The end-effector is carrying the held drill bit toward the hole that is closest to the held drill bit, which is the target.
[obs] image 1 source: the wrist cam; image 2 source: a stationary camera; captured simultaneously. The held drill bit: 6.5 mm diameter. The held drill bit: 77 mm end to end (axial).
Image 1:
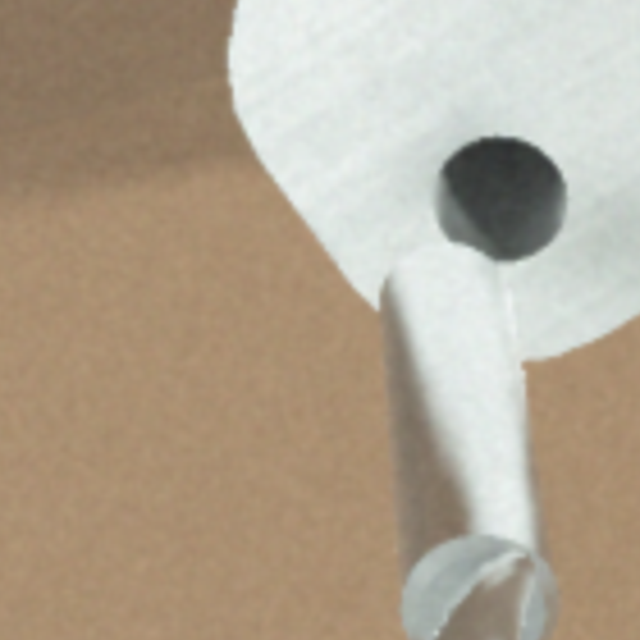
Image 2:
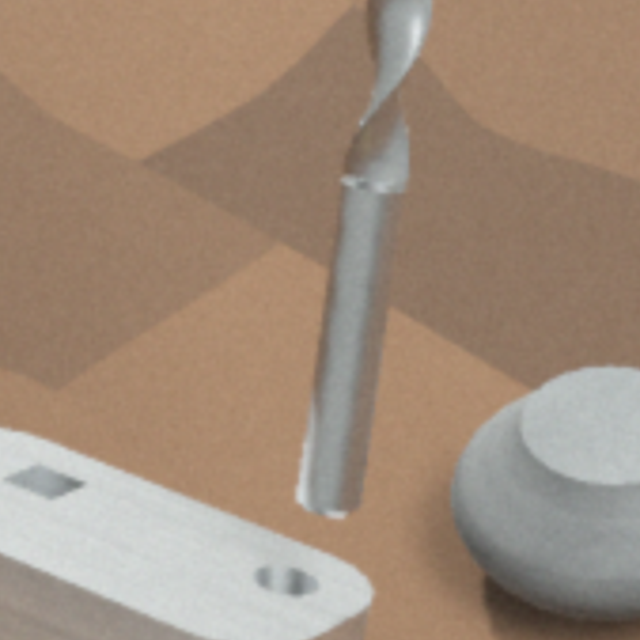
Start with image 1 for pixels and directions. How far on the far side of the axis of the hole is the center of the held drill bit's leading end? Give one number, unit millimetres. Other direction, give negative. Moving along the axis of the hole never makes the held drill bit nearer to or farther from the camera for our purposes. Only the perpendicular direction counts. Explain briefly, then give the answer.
Image 1: leading end at x=444, y=300, hole at x=500, y=200
Image 2: leading end at x=327, y=507, hole at x=285, y=580
Let g be the gap along the axis, d the offset away from image 1's camera, and s the offset to the right in image 1
s ≈ -2.3 mm
In image 1 it looks 5.2 mm out along the axis: 0.35 g + 0.94 d + 0.02 s = 5.2
In image 2 it looks 8.0 mm out along the axis: 0.91 g + 0.16 d + 0.38 s = 8.0
Solving: g = 9.4 mm, d = 2.1 mm
Final answer: 2.1
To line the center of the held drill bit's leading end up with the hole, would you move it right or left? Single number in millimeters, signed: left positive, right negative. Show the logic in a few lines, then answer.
Leading end at x=444, y=300, hole at x=500, y=200
Gap along the axis ≈ 9.3 mm
Pushed straight in, it lands at x=452, y=233
Its miss has a component of 44.1 px left
Scale that way ≈ 19.35 px/mm
Offset = 44.1 / 19.35 = 2.3 mm
Final answer: -2.3
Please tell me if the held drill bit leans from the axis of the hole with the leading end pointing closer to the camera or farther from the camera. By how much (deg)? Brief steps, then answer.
If it were straight, the held drill bit would be seen about 22° from end-on
It's seen about 22° from end-on
Its rear end leans 22 - 22 = 0°
Final answer: 0°
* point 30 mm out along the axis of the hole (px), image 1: x=479, y=435
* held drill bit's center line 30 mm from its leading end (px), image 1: x=475, y=565
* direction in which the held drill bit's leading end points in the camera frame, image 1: [-0.04, -0.37, 0.93]
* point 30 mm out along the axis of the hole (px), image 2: x=336, y=309
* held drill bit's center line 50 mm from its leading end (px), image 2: x=396, y=24
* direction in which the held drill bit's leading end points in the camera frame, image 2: [-0.16, 0.96, 0.24]
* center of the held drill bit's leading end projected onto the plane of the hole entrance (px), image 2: x=312, y=590
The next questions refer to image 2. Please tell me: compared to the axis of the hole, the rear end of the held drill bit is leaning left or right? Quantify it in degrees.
left, 2°
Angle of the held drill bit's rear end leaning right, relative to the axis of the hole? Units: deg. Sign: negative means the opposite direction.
-2
